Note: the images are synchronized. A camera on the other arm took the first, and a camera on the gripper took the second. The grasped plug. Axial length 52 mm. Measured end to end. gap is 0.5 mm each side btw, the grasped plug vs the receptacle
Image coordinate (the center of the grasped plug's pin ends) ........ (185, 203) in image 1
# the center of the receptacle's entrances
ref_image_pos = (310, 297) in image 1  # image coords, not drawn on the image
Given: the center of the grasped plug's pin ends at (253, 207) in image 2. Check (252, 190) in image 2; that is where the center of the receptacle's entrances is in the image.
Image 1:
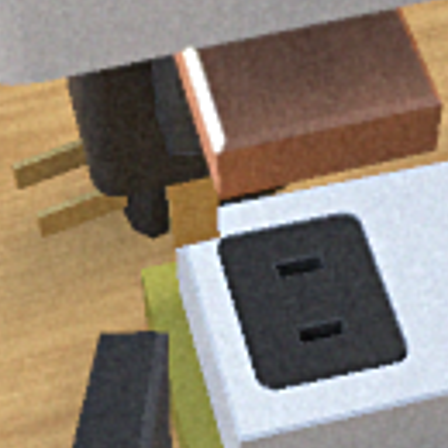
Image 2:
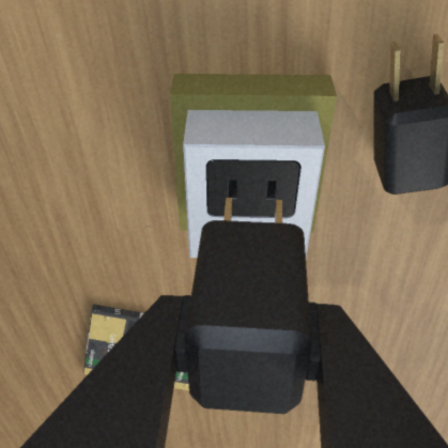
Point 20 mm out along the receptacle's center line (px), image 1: (315, 220)
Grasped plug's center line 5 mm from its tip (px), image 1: (183, 182)
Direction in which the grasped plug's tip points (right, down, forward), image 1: [-0.01, 0.54, 0.84]
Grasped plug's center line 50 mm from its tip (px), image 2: (245, 375)
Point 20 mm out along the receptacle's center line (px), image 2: (253, 231)
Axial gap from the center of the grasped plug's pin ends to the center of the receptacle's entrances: 31 mm
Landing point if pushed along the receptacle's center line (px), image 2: (251, 140)
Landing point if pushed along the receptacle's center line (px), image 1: (192, 328)
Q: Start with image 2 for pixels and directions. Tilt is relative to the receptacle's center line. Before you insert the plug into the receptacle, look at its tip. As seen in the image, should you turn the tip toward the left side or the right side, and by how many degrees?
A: The left side, 2.9 degrees
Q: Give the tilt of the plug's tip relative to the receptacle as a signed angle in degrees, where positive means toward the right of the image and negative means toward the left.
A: +2.9°
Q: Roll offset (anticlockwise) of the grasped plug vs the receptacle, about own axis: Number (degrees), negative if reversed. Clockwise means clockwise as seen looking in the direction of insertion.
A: 0.6
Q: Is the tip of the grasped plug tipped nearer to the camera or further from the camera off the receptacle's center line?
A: Further
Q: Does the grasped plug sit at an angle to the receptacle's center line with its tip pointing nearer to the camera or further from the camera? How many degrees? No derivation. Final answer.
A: Further, 1.9°
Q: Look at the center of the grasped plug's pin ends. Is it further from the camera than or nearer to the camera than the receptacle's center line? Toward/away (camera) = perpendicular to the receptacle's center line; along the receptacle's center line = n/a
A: Nearer
